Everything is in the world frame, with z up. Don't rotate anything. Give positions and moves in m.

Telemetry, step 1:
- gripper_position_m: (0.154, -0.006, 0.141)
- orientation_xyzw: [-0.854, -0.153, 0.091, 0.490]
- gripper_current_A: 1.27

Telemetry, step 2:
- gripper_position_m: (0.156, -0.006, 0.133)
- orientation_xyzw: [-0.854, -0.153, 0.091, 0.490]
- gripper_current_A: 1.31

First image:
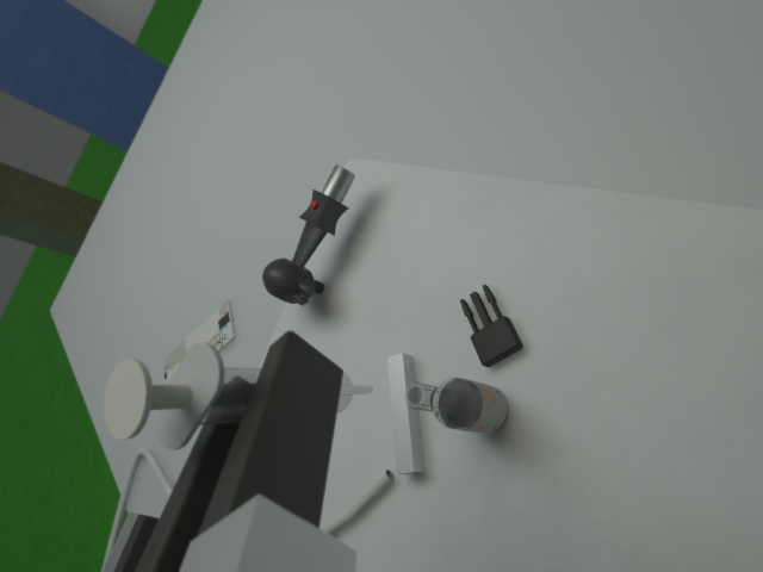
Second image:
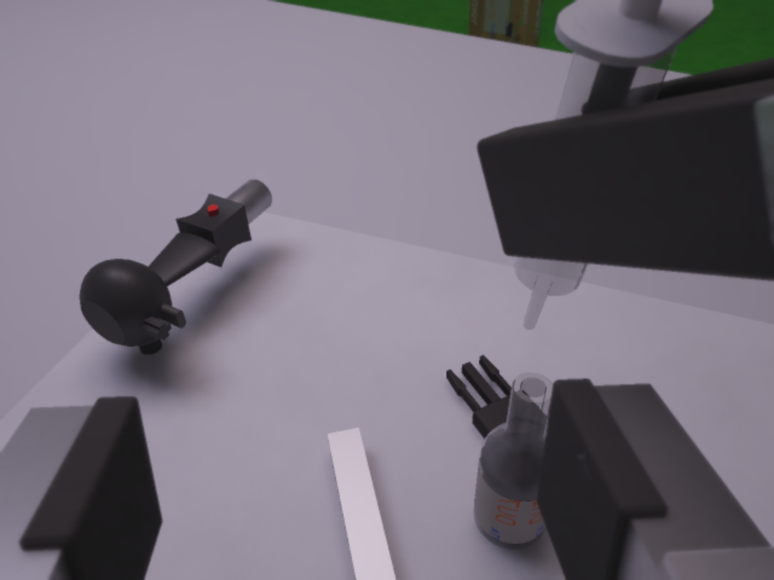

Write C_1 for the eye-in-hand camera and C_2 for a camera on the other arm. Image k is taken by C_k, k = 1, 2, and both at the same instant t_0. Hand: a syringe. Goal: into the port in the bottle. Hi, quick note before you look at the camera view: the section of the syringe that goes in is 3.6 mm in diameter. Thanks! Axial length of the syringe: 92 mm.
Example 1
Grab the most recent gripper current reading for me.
1.31 A
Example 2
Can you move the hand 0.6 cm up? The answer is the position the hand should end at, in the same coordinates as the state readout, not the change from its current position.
(0.156, -0.006, 0.139)
